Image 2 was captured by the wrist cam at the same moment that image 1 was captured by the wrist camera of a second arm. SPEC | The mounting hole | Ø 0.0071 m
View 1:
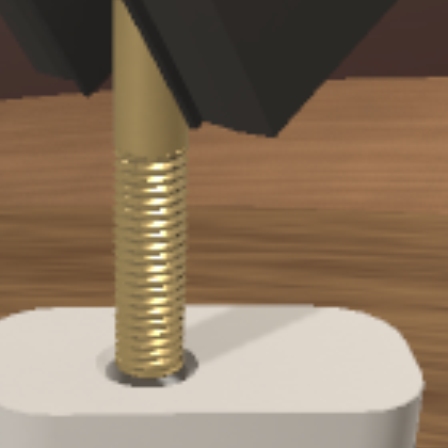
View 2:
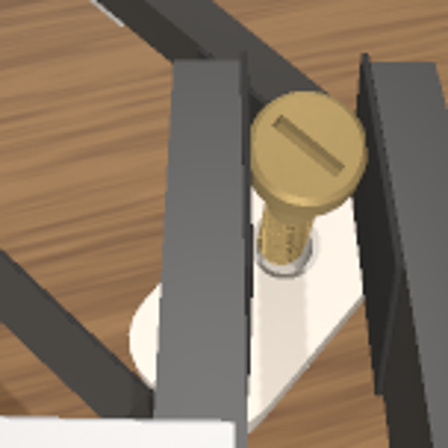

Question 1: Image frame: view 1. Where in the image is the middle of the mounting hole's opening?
x=146, y=362
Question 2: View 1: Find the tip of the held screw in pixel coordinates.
x=149, y=363
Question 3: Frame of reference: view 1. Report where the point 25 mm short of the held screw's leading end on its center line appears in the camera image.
x=151, y=78
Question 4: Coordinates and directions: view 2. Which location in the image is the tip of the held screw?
x=280, y=242
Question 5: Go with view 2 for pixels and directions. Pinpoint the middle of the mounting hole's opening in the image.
x=285, y=244
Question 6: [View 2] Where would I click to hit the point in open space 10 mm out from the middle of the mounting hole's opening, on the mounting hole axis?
x=290, y=223
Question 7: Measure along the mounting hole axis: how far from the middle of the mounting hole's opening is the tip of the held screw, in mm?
0 mm
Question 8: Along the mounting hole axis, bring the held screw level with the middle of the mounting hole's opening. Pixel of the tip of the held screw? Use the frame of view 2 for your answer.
x=280, y=242
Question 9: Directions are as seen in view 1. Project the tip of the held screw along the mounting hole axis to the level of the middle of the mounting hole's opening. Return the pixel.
x=149, y=365
